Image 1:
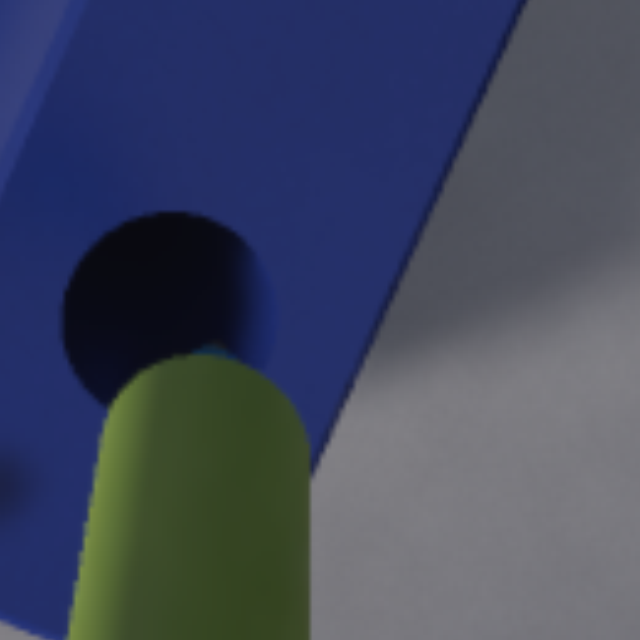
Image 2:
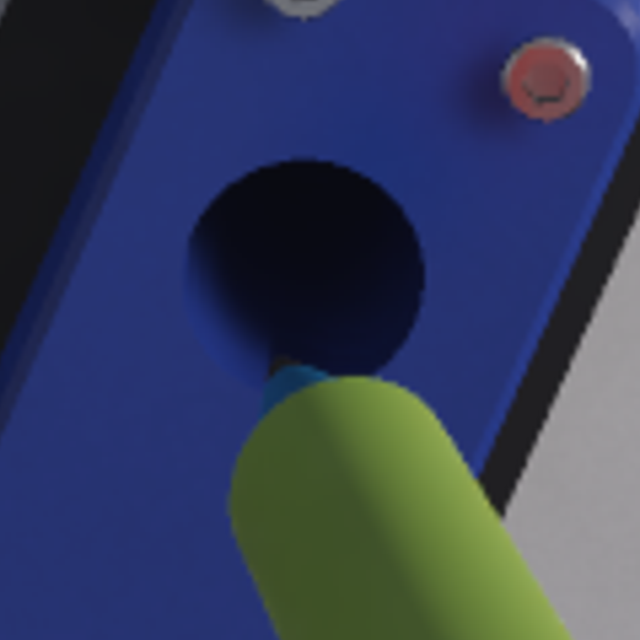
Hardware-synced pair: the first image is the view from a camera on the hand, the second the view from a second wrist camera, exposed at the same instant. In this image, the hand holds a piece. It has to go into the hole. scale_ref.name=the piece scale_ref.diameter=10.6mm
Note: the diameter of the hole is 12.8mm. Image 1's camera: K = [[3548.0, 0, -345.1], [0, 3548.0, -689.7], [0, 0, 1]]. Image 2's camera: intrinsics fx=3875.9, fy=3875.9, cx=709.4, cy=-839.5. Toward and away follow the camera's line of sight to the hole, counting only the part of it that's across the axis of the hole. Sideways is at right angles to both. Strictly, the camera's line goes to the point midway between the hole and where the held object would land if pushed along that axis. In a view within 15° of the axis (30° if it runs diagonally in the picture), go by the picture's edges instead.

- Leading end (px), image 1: [215, 350]
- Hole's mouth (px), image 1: [169, 319]
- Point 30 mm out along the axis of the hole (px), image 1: [287, 517]
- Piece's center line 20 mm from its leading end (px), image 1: [203, 482]
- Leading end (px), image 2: [279, 367]
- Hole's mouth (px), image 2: [303, 278]
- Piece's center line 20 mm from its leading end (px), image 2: [358, 519]
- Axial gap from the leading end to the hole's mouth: 9 mm
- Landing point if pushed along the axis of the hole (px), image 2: [290, 304]
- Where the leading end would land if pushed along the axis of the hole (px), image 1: [181, 296]

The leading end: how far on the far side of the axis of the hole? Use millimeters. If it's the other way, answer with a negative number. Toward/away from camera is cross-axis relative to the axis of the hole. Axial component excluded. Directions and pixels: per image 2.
1

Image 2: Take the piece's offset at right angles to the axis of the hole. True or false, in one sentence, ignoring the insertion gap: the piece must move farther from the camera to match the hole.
False, it must not move farther from the camera.

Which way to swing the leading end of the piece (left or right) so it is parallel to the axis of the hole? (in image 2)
Right

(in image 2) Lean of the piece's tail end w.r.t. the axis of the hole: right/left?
Right
